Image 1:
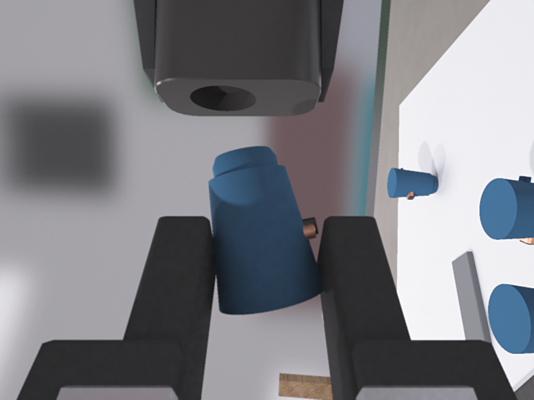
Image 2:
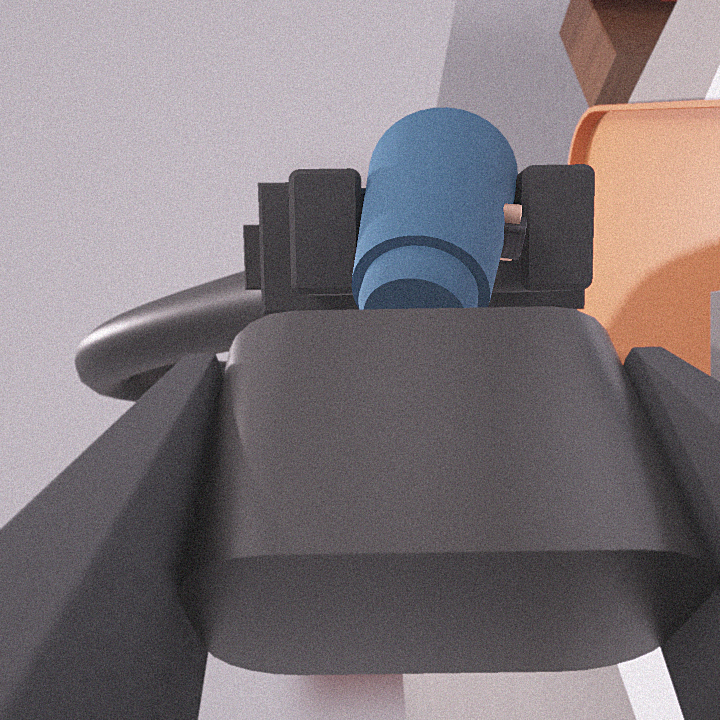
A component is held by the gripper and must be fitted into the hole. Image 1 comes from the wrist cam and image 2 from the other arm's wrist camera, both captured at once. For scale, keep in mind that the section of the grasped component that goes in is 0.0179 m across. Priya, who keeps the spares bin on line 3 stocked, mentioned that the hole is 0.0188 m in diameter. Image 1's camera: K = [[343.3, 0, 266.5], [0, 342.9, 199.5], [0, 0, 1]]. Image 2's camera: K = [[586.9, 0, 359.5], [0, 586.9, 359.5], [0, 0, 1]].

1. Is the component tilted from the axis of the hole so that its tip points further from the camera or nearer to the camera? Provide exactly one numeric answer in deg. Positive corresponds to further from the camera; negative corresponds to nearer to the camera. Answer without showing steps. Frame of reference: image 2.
1

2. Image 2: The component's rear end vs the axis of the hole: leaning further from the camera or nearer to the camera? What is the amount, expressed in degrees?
1° nearer

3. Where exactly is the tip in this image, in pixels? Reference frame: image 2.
(414, 319)

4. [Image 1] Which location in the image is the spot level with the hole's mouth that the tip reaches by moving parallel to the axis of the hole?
(243, 97)

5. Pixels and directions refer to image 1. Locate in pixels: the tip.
(242, 154)

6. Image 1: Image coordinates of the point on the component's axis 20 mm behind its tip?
(257, 225)

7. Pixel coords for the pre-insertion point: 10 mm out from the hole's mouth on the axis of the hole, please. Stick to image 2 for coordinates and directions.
(377, 340)

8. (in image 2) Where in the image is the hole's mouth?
(379, 395)

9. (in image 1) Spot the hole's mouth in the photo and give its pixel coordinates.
(223, 99)

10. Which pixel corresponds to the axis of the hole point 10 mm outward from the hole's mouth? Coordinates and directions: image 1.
(223, 133)

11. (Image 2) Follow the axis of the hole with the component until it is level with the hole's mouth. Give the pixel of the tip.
(423, 402)

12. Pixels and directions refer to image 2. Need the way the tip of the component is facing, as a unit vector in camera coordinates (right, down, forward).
[-0.19, 0.72, -0.67]

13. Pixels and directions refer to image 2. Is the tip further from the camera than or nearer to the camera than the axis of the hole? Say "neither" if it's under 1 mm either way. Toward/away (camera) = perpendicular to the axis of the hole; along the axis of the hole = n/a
Further

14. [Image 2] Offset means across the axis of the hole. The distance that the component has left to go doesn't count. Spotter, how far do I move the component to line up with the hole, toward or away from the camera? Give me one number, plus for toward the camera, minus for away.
+2 mm

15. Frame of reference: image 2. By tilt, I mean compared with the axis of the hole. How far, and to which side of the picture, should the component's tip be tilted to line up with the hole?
12° to the right

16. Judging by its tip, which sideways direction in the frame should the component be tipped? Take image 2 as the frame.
Right

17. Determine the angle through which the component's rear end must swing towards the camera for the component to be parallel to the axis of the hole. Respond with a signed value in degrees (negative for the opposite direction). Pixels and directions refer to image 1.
1

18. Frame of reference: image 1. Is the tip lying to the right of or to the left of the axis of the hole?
Right

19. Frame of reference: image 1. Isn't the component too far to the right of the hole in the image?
Yes
